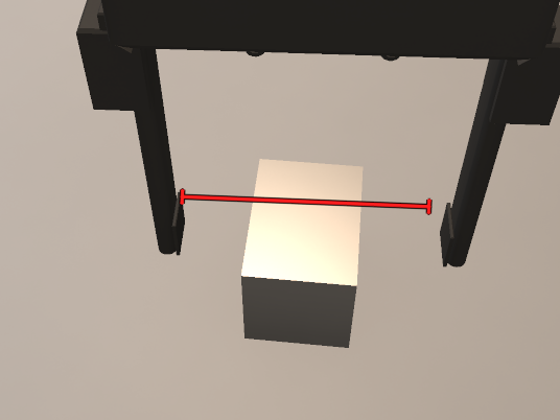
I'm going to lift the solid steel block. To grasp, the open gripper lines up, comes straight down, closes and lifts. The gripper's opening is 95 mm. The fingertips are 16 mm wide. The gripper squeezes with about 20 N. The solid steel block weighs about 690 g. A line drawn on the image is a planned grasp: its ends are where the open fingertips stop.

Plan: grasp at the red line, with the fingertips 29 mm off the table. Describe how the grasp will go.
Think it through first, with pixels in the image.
Open fingertips: (182, 196) and (429, 206)
Way in: clear.
The fingers overlap it by 12 mm from their tips.
Width at the pads: 39 mm
Once gripped, the pads press on it head-on.
Weight: about 690 g
Center of mass: (303, 252), 18 mm horizontally from the middle of where it's gripped
The pads can hold that.
Answer: It's held firmly, and lifts cleanly.
